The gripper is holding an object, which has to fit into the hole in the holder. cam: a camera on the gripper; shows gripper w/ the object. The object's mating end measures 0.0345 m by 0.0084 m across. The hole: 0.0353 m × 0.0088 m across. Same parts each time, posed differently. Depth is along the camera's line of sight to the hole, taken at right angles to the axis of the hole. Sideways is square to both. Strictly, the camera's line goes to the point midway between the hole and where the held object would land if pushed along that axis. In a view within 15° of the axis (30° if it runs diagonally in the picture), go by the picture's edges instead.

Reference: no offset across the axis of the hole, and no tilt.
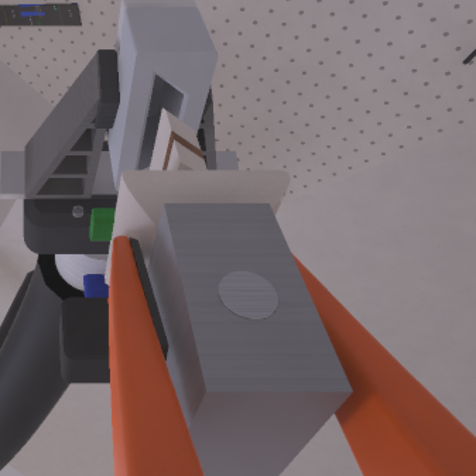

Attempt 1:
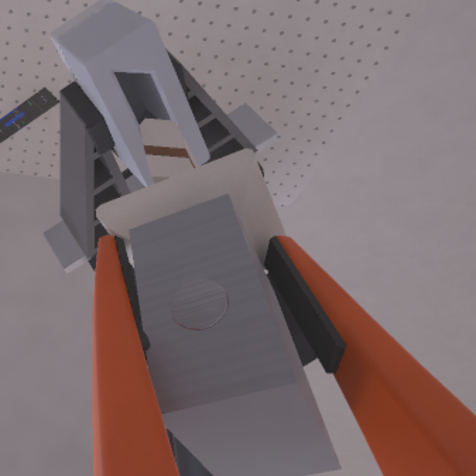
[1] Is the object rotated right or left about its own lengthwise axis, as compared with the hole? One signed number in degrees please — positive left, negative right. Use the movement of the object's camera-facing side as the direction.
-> 3

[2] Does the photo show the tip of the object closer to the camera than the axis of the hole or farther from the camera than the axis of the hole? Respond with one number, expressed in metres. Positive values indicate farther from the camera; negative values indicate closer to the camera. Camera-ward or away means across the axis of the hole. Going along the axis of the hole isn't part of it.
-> 0.006

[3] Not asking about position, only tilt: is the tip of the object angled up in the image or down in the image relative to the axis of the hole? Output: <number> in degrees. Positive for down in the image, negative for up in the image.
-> -21
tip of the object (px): x=174, y=146

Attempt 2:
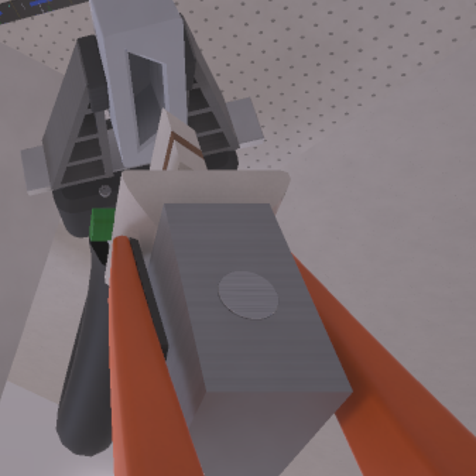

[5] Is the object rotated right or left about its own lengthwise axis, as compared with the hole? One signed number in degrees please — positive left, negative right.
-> -14

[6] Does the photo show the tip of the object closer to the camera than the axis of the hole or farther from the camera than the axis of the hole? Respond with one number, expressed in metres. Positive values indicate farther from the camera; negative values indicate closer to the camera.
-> 0.003

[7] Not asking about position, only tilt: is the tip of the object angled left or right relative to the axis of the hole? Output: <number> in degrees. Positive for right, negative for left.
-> 3
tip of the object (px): x=165, y=146

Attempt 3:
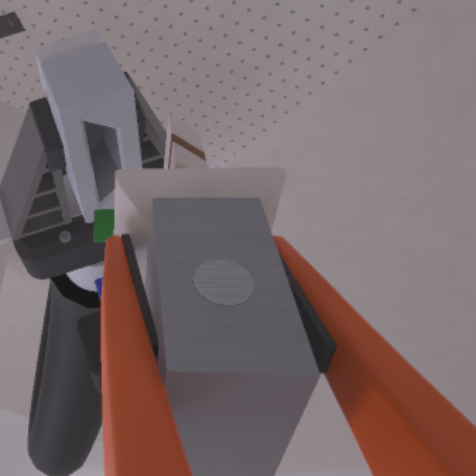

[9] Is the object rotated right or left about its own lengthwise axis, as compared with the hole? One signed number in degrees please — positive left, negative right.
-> -8

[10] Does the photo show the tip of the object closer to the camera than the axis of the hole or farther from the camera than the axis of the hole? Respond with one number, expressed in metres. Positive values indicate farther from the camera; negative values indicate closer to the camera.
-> -0.002

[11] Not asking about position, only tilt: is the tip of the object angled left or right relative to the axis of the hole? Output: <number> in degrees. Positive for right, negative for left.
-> 13
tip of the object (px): x=177, y=152

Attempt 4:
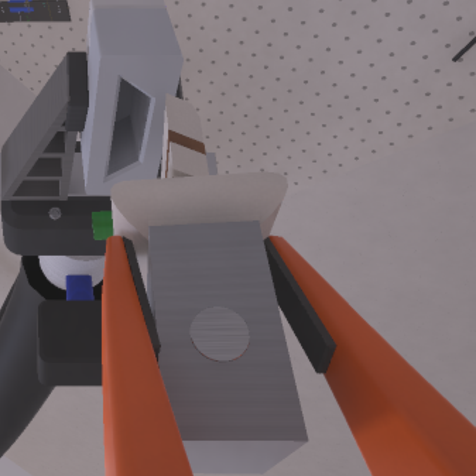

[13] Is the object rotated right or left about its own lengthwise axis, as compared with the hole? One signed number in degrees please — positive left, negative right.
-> 9

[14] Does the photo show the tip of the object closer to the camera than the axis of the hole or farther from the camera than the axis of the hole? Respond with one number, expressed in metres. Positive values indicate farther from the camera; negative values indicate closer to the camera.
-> -0.003

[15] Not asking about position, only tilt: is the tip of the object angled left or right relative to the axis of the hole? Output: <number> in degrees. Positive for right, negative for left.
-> 6
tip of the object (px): x=176, y=125

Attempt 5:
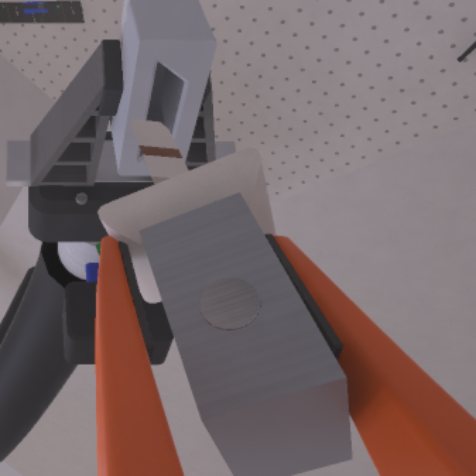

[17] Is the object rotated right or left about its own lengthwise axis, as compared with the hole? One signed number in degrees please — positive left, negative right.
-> 25

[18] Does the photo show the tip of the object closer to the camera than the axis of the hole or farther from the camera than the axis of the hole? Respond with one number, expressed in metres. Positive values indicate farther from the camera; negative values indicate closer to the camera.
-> -0.003

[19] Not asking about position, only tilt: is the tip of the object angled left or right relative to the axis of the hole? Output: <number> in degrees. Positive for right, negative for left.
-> -7
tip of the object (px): x=156, y=147

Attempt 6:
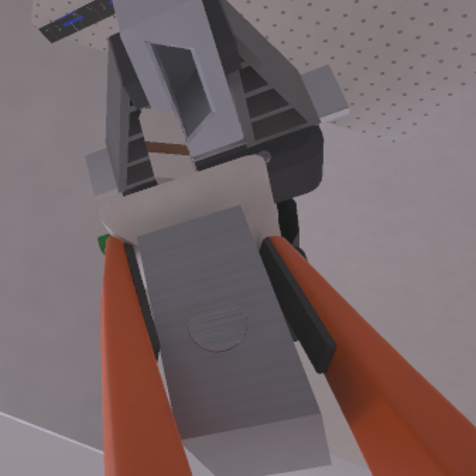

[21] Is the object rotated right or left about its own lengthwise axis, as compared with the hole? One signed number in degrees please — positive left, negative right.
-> -1

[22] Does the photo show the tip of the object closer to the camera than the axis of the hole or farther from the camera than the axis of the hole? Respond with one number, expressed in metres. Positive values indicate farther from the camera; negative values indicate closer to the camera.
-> 0.004

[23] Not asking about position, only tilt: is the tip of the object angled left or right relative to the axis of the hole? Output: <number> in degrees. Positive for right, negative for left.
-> -1
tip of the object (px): x=167, y=135

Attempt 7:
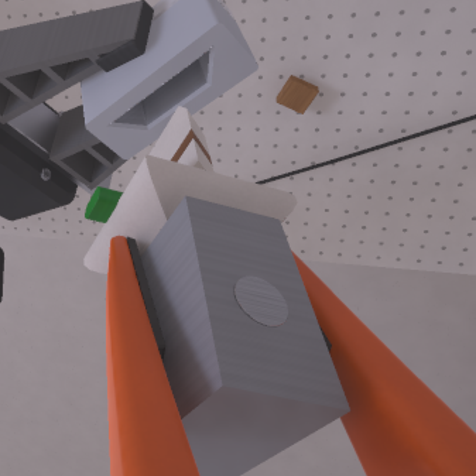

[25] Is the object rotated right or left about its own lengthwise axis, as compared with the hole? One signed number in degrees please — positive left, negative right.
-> 27

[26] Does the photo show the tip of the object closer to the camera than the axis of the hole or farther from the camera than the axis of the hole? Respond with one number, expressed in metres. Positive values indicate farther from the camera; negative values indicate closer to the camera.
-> -0.002

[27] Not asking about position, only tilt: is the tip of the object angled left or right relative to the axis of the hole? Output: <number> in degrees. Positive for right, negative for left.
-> 3
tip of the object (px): x=166, y=145
